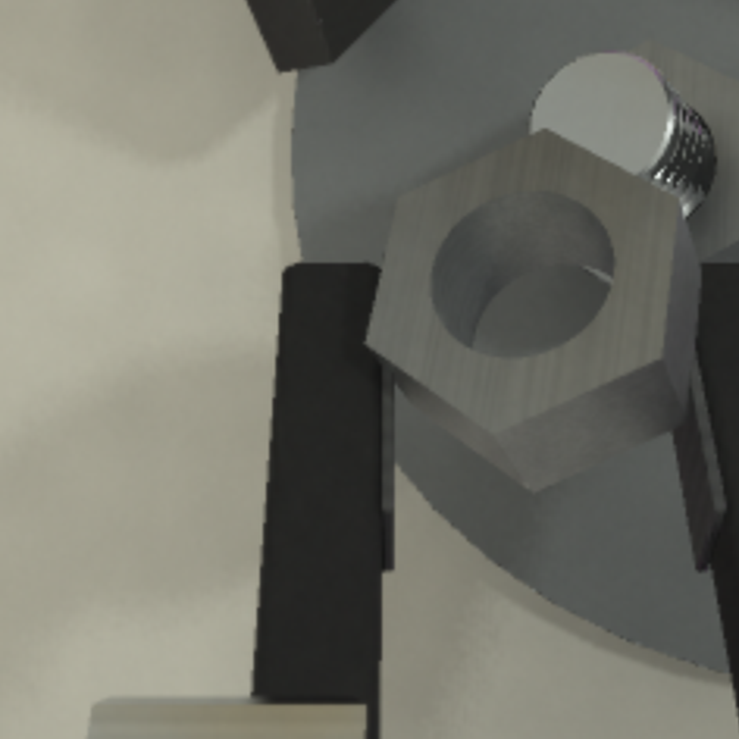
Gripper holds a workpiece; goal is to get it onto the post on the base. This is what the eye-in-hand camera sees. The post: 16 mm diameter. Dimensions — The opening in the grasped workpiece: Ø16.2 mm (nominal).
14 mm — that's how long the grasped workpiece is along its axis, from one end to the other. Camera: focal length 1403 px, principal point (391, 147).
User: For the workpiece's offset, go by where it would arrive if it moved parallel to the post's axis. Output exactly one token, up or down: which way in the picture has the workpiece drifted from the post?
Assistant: down
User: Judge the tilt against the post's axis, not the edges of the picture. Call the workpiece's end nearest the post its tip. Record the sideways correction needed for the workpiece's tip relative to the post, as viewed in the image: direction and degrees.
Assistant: Right, 8°
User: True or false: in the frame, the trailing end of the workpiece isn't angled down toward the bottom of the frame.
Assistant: True
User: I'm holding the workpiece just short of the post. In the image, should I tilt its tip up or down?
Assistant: Up
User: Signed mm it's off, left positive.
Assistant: 4 mm
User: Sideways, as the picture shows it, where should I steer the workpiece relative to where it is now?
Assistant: Further right
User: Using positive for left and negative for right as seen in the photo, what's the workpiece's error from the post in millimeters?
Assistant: +4 mm
